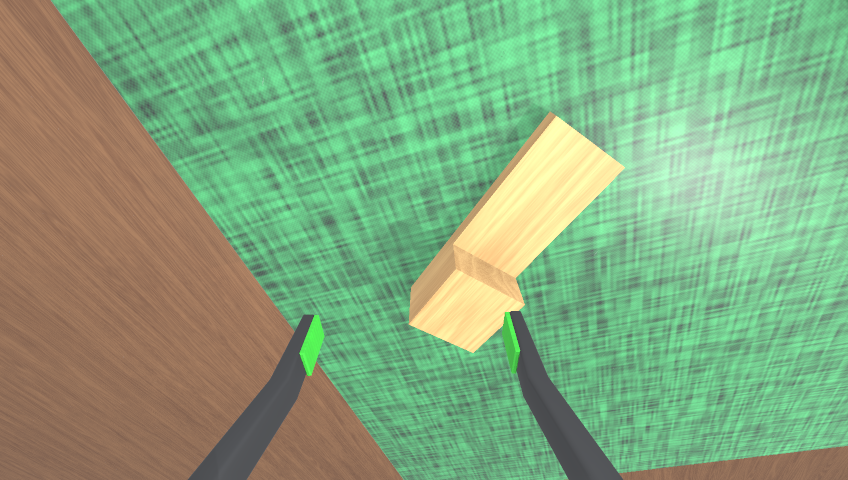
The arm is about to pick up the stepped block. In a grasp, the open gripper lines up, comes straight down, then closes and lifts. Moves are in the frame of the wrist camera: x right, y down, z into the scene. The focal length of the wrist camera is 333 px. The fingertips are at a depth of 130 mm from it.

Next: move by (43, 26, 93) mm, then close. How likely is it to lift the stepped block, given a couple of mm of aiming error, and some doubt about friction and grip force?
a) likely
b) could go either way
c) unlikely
c

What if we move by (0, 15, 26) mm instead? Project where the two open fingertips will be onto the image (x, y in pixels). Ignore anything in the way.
(338, 342) and (489, 340)
